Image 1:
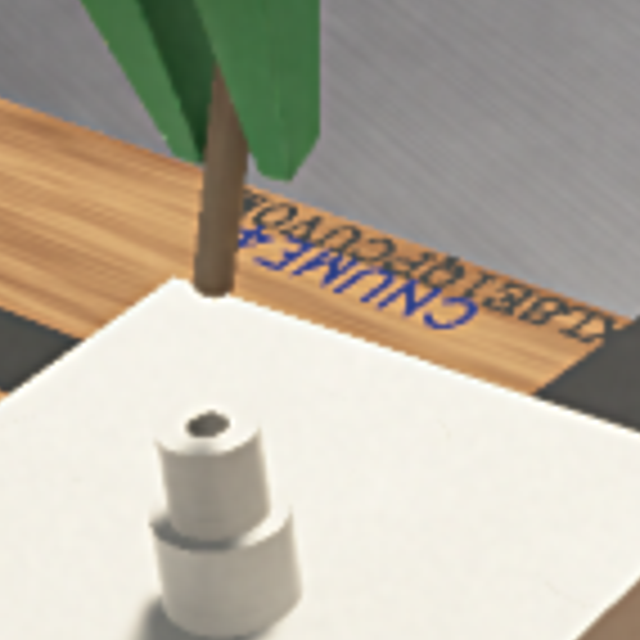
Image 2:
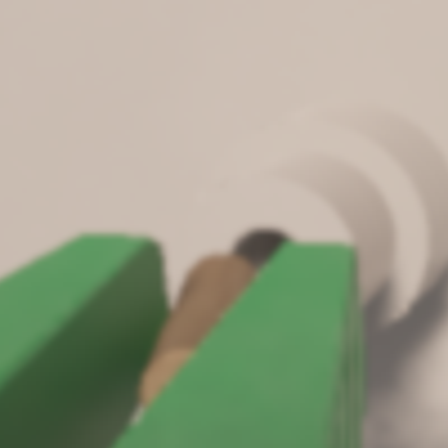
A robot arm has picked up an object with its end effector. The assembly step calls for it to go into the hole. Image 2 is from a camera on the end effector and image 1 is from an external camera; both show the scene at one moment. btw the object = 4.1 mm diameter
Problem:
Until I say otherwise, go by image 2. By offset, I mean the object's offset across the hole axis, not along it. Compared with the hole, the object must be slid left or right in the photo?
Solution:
Left
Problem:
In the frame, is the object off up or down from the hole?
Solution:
up
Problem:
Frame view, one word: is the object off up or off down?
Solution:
up
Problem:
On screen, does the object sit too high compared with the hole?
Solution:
Yes
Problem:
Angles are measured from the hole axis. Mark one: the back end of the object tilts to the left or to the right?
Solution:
right
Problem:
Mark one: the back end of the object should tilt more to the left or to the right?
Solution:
left
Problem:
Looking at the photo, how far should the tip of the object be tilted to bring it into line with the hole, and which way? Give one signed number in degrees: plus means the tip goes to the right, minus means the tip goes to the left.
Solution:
13°
